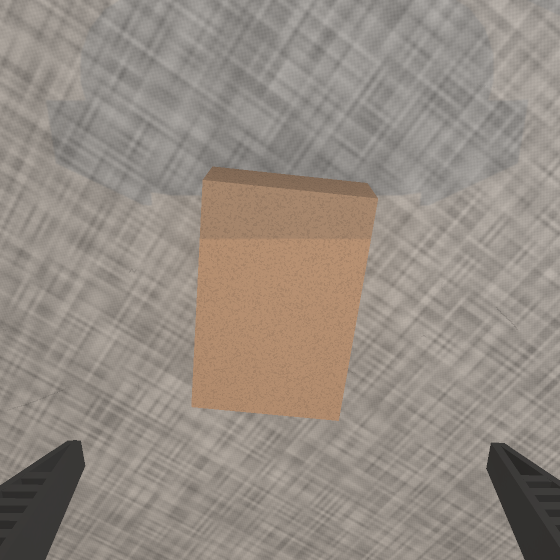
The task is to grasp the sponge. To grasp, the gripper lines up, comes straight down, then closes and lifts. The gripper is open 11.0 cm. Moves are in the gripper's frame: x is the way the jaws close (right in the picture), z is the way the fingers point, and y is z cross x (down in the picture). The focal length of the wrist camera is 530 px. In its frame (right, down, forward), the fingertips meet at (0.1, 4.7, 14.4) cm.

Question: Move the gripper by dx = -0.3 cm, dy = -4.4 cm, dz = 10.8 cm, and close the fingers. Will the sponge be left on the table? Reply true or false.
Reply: false
